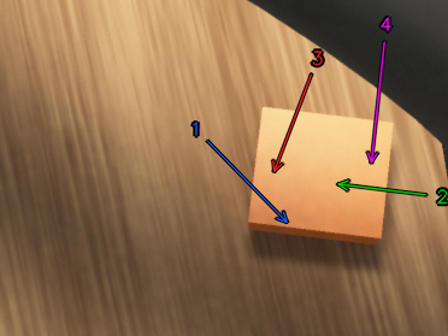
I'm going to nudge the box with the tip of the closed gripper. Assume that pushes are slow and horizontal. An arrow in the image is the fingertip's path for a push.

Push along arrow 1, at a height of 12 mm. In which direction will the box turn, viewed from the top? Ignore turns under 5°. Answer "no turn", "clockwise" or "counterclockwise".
counterclockwise
